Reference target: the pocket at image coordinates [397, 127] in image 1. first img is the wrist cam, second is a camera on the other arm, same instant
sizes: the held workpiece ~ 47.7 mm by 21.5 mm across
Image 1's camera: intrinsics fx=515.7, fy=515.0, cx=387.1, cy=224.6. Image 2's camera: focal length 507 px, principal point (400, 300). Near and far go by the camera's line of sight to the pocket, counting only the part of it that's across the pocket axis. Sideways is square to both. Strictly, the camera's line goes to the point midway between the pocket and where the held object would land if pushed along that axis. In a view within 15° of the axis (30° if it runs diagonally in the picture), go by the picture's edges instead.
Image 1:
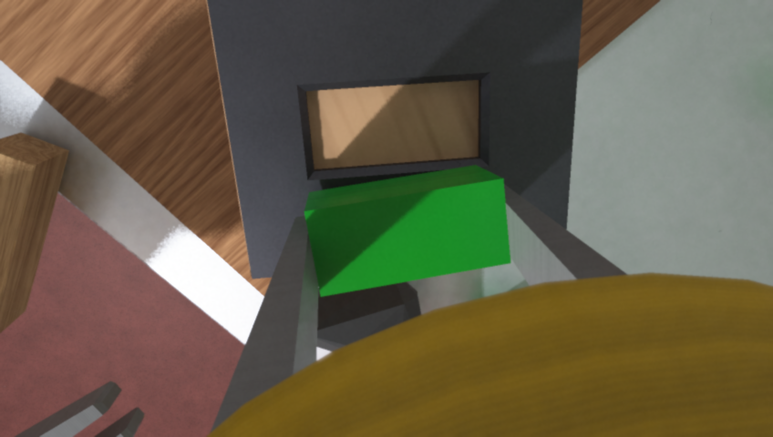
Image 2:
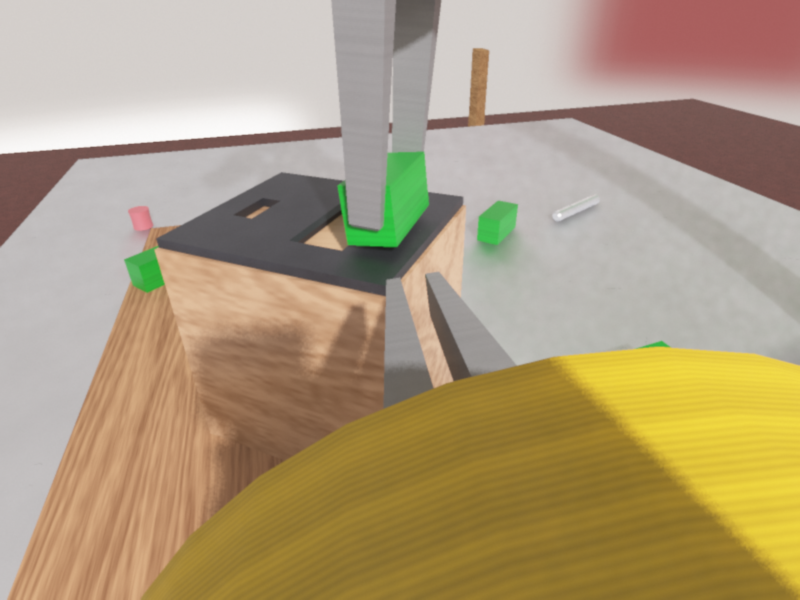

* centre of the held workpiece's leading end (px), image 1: (398, 215)
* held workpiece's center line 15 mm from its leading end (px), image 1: (405, 227)
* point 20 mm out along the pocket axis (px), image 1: (407, 140)
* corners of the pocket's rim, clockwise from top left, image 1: (305, 92), (483, 80), (482, 160), (313, 173)
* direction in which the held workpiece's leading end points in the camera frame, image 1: [-0.10, -0.24, 0.97]
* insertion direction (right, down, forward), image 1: [-0.10, -0.34, 0.93]
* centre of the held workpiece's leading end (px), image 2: (391, 223)
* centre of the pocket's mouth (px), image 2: (344, 222)
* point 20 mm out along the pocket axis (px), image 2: (341, 180)
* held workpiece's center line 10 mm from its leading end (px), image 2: (388, 201)
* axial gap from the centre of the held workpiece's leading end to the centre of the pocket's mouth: 3.7 mm
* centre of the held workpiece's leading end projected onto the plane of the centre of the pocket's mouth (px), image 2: (391, 231)
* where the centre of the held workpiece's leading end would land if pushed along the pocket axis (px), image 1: (397, 210)
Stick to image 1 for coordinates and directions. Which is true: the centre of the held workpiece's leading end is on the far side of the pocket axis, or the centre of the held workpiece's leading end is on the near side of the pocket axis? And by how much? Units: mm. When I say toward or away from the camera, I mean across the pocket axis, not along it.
22.0 mm to the far side
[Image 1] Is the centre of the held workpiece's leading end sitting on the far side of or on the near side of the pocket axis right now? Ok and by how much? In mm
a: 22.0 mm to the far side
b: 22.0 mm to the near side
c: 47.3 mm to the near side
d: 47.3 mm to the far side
a
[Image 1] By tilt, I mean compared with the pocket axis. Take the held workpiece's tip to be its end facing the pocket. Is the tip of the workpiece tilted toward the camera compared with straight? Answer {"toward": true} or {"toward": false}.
{"toward": false}
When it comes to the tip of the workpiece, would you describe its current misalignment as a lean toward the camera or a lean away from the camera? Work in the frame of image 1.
Away
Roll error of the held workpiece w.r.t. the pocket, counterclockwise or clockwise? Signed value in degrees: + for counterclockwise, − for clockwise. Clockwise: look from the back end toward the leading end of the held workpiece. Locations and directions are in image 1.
4.7
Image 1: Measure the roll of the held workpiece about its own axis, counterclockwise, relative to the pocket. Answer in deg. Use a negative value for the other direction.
4.7
